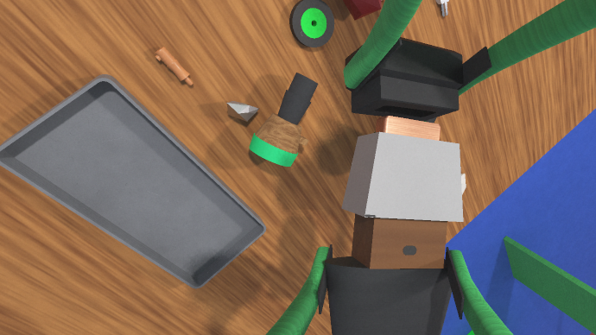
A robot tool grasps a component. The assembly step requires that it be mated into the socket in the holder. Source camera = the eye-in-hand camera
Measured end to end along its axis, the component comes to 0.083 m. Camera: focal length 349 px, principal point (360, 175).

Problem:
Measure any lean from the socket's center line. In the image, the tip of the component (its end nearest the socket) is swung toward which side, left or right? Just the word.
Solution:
right

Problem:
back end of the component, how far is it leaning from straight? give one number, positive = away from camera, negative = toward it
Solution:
+2°

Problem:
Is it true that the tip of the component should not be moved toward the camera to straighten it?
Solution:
Yes

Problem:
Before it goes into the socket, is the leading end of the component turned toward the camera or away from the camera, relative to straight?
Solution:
toward

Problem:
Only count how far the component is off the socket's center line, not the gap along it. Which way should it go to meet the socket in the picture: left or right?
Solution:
Left

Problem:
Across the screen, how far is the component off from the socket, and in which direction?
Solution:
1.3 mm to the right

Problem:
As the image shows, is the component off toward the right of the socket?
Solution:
Yes
